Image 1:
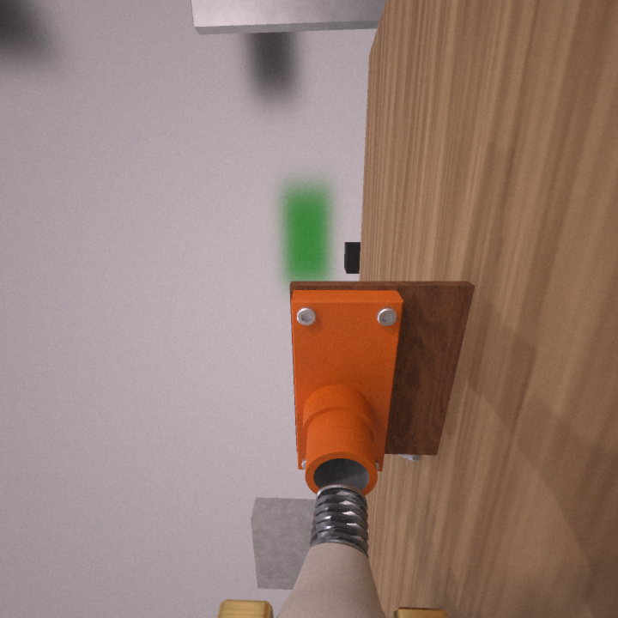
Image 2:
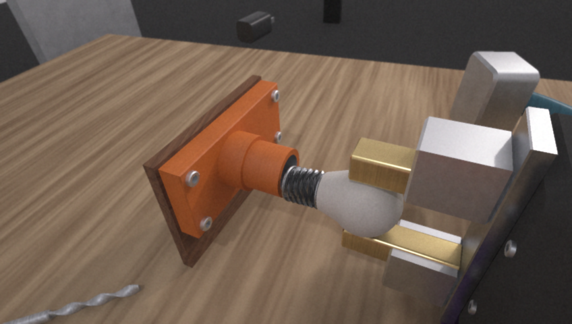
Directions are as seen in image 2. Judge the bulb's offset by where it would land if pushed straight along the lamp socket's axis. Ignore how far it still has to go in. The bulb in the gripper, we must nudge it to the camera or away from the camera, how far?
Away from the camera, 4 mm.
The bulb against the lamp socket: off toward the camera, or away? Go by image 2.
toward the camera
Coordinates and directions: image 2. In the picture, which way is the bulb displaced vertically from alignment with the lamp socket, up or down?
Down
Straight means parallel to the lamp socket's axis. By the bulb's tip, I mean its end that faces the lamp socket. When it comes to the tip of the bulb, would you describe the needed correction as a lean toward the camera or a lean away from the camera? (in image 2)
Toward
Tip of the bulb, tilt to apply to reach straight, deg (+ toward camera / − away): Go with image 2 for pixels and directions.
6.4°
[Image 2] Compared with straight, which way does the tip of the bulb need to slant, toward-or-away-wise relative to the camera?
Toward the camera
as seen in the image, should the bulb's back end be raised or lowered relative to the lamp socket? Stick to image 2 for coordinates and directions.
it should be lowered.
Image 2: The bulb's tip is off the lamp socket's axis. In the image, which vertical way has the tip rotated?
Down
